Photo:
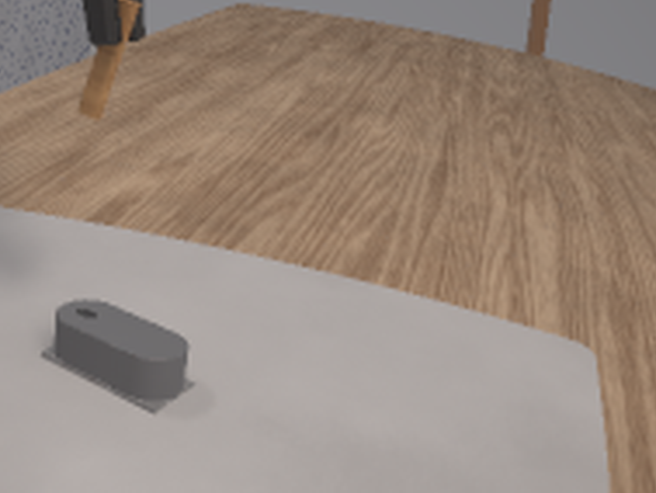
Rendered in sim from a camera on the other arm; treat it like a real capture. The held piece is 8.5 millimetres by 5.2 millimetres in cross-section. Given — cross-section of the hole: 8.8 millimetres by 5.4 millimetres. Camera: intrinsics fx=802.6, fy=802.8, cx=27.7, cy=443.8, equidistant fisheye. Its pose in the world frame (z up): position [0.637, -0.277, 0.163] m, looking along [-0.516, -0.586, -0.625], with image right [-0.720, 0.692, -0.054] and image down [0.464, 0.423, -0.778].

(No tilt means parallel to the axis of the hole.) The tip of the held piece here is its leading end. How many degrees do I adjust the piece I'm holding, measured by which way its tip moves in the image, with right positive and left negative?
15°

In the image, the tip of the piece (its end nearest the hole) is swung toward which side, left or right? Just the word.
left

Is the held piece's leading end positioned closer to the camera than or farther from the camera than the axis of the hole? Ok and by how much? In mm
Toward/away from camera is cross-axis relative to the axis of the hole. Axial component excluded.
Hard to tell from this view: probably between 12.0 mm closer and 0.0 mm. A closer look or another angle would help.

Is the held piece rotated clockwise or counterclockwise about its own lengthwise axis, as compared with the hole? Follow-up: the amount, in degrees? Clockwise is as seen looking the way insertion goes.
Unclear from this view: probably between 39 degrees clockwise and 21 degrees counterclockwise. I'd look again from closer, or from another side.

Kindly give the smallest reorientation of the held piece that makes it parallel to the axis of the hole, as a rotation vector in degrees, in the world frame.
[16, 5, 1]

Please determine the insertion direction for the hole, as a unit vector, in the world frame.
[0.09, 0.00, -1.00]

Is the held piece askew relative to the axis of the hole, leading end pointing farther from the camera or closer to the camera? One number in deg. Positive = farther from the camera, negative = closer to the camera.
7

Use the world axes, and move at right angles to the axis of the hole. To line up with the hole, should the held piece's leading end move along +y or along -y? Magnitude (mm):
0.0 mm
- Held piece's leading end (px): [89, 114]
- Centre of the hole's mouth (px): [86, 313]
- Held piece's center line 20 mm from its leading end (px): [108, 58]
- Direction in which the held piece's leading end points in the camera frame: [-0.26, 0.70, 0.66]
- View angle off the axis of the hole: 64 degrees
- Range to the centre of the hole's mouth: 28.9 cm
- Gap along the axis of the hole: 72.8 mm
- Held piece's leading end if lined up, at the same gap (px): [95, 113]
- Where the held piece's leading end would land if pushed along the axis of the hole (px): [80, 315]
